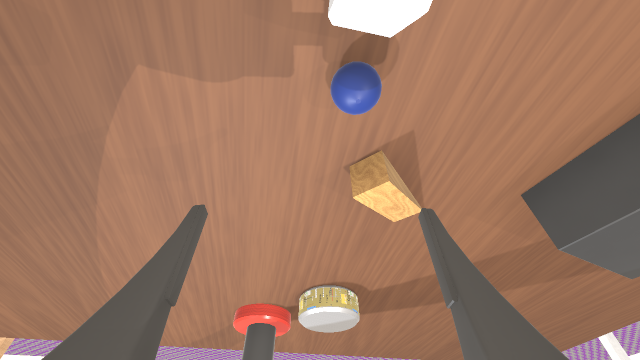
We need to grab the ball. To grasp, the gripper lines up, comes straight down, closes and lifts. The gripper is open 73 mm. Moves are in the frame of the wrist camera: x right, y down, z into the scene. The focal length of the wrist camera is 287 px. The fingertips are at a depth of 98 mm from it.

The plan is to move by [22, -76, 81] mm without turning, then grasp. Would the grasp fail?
No

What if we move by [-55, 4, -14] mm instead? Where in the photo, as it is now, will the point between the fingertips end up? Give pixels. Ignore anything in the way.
[126, 230]

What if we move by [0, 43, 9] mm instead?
[314, 322]

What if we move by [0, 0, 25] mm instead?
[315, 204]

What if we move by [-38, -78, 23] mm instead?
[225, 19]
